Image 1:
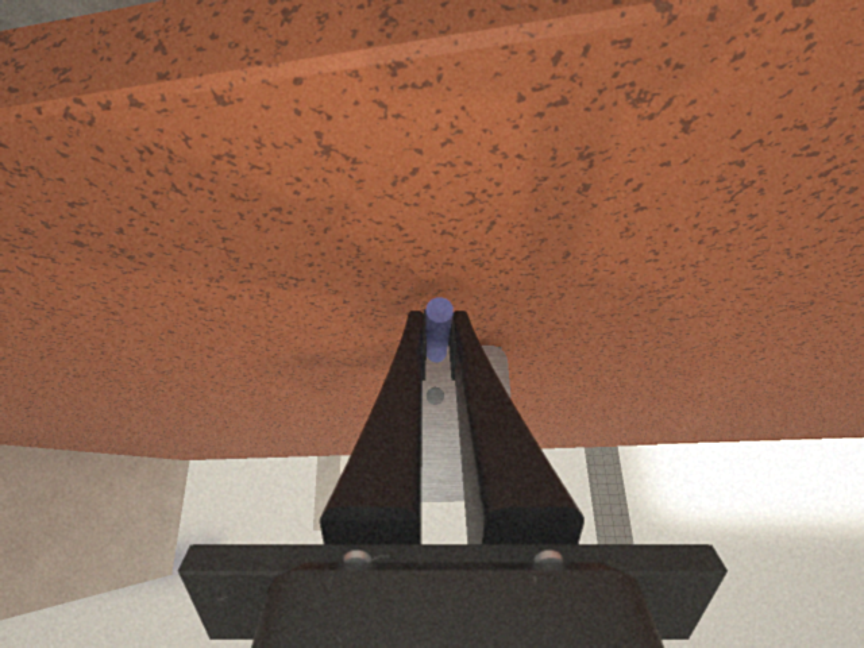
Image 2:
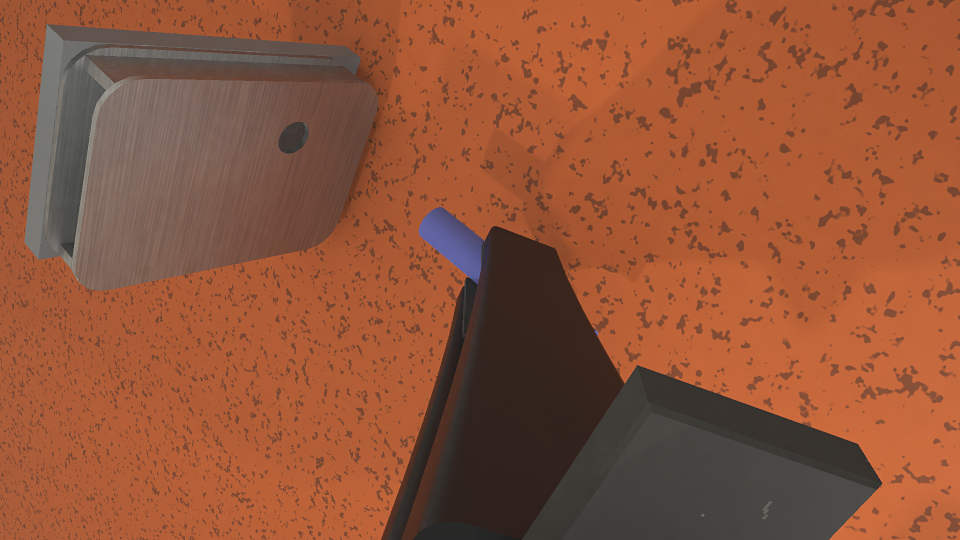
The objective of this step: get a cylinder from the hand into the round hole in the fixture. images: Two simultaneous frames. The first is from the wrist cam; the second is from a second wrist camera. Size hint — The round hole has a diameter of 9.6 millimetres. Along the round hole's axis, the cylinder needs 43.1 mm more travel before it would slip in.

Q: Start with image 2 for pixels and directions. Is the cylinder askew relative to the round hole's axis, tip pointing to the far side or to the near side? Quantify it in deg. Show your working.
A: If it were straight, the cylinder would be seen about 61° from end-on
It's seen about 61° from end-on
Its rear end leans 61 - 61 = 0°
=> 0 degrees

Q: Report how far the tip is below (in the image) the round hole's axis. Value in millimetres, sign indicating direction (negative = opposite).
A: -6.0

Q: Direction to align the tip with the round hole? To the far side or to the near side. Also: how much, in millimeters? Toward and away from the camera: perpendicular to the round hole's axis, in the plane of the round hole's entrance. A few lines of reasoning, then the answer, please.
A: Tip at [432, 222], round hole at [293, 137]
Gap along the axis ≈ 43.1 mm
Pushed straight in, it lands at [326, 135]
Its miss has a component of 23.5 px to the far side
Scale that way ≈ 2.51 px/mm
Offset = 23.5 / 2.51 = 9.4 mm
=> Near side, 9.4 mm

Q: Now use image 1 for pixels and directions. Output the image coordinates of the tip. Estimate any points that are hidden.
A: [436, 352]

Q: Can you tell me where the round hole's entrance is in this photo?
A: [435, 395]

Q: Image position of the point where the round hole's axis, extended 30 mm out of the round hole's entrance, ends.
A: [436, 383]

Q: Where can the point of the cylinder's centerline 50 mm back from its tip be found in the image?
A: [439, 310]

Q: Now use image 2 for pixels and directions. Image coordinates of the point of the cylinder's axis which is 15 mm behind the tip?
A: [474, 256]

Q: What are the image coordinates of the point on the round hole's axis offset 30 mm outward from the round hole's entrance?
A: [366, 199]

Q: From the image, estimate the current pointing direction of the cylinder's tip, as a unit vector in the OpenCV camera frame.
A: [-0.71, -0.58, 0.40]

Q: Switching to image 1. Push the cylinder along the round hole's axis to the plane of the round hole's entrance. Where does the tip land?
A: [434, 375]
